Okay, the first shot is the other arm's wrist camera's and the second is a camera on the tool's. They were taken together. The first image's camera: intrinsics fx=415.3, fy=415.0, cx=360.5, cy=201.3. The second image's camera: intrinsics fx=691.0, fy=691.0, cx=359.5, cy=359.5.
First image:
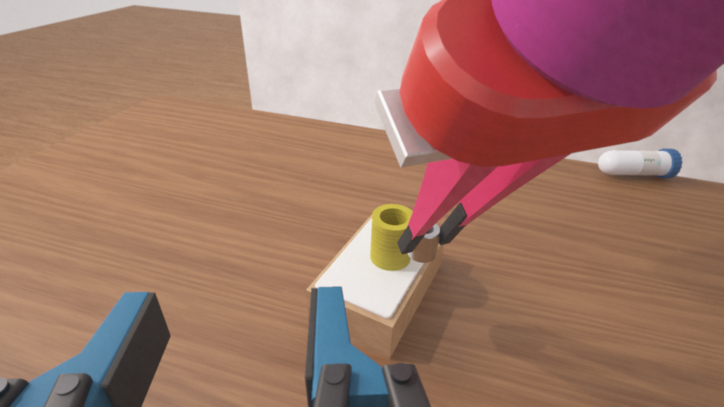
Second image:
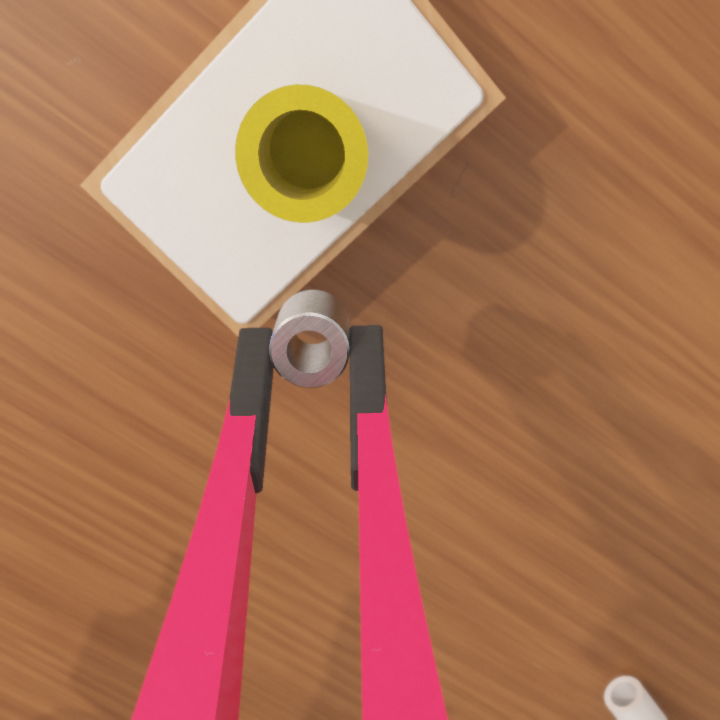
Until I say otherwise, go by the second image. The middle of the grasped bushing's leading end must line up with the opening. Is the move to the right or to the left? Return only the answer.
Left
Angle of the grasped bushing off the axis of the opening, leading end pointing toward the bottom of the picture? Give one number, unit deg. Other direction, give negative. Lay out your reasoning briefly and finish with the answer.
Leading end at (313, 325)
10 mm back along its center line: (311, 339)
If it were straight, that would be at (311, 339)
The difference has a component of 0.4 px toward the bottom of the picture
At about 4.64 px/mm, that's 0.4 / 4.64 = 0.1 mm
Its back end leans asin(0.1 / 10) = 1° that way, so its leading end points toward the top of the picture
Answer: -1
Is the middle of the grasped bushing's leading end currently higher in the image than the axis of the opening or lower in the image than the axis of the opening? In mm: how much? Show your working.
Leading end at (313, 325), opening at (301, 155)
Gap along the axis ≈ 0.2 mm
Pushed straight in, it lands at (313, 324)
Its miss has a component of 168.6 px toward the bottom of the picture
Scale that way ≈ 4.76 px/mm
Offset = 168.6 / 4.76 = 35.4 mm
Answer: 35.4 mm lower
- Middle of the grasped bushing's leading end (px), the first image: (421, 252)
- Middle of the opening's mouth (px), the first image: (393, 216)
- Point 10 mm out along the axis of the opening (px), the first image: (395, 203)
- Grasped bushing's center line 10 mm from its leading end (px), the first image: (424, 238)
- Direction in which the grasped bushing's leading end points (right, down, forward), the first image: [-0.03, 0.82, 0.58]
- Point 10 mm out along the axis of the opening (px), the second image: (298, 159)
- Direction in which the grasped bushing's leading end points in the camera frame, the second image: [-0.01, -0.35, 0.94]
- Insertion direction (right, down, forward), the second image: [-0.01, -0.34, 0.94]
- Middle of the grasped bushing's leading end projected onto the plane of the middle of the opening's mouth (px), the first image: (421, 253)
